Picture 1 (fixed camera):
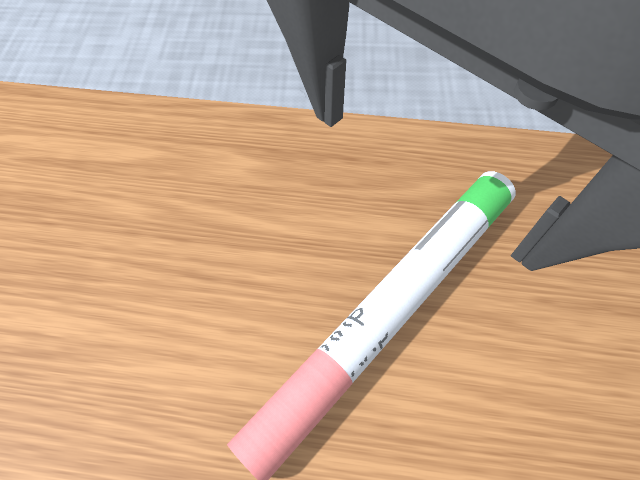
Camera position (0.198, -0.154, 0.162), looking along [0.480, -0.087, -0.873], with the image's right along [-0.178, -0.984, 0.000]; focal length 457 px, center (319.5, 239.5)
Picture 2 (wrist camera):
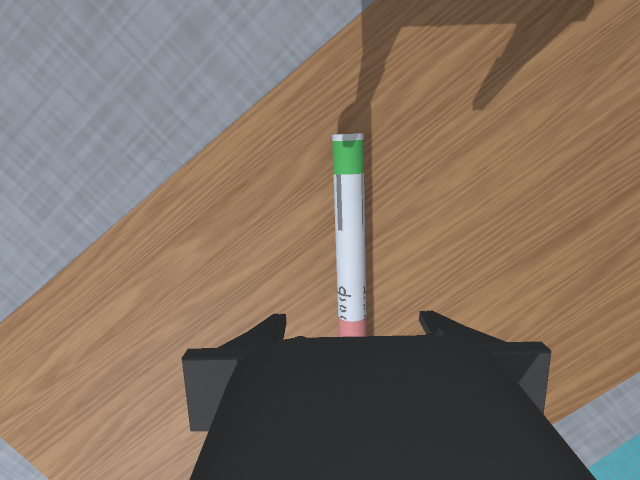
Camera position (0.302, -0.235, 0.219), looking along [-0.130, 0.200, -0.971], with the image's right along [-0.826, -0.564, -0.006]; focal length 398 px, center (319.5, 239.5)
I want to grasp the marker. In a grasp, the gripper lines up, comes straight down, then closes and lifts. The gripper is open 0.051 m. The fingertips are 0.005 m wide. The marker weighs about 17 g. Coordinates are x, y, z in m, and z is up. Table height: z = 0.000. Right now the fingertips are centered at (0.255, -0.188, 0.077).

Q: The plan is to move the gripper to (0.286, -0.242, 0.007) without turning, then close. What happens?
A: It's held firmly, and lifts cleanly.

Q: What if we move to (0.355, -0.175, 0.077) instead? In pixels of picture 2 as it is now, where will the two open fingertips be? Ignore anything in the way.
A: (33, 200) and (174, 197)

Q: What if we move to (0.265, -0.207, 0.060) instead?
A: (295, 253) and (418, 250)

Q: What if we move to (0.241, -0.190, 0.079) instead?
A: (319, 337) and (452, 334)

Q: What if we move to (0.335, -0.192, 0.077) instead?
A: (104, 193) and (246, 189)
